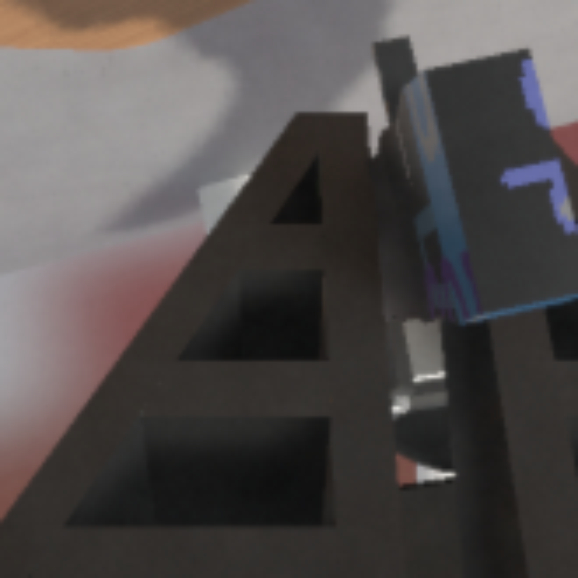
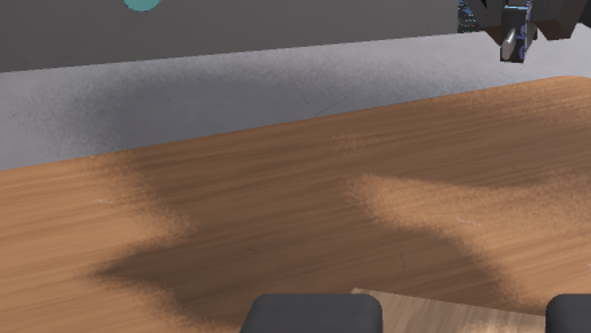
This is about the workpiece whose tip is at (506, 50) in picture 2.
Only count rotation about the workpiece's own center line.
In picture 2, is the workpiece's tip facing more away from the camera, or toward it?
toward

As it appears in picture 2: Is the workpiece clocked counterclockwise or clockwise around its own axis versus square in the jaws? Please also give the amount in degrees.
clockwise, 12°
